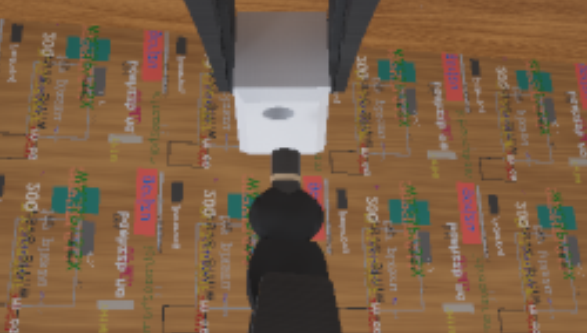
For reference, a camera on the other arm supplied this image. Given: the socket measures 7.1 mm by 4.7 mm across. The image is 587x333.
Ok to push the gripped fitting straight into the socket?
Not yet. Tilt the gripped fitting's back end 7° closer to the camera, pivoting on its leading end. Twist it 9° counterclockwise, as seen from its back end. Shift the gripped fitting 2 mm left. Then slide it straight in.
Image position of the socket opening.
[279, 114]
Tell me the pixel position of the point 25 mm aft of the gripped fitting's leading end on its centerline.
[286, 262]
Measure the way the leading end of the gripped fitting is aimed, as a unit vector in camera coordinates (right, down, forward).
[0.00, -0.93, 0.38]
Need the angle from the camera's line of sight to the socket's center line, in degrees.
53°
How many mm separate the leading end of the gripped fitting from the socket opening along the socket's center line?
10 mm
